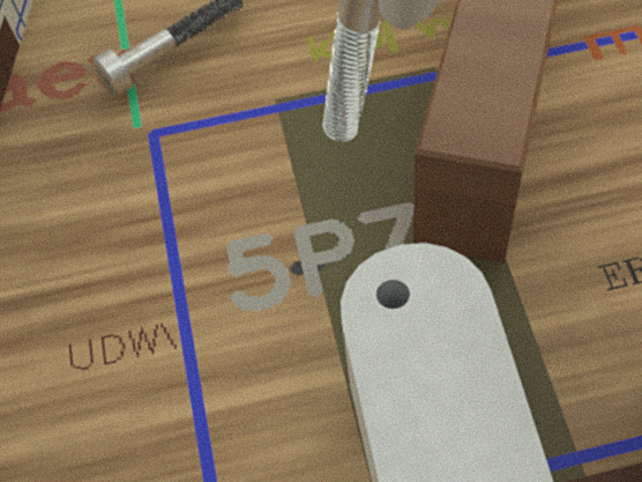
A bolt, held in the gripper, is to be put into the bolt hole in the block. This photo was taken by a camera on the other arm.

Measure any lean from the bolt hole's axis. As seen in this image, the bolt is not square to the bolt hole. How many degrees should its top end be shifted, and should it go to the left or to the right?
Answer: 10 degrees, to the left
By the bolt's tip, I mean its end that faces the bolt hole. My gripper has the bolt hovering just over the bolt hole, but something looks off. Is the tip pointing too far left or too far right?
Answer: Too far left.
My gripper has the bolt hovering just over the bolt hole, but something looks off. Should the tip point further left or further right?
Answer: Further right.
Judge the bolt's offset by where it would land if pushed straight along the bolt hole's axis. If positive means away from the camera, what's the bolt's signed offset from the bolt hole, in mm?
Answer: +5.2 mm
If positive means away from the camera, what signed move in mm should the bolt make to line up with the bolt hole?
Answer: -5.2 mm
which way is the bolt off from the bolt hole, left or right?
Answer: left
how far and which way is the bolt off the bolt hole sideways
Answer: 5.1 mm left
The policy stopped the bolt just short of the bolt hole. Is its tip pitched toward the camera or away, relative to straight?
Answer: Its tip is pitched away from the camera.
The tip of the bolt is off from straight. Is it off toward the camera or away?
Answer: away
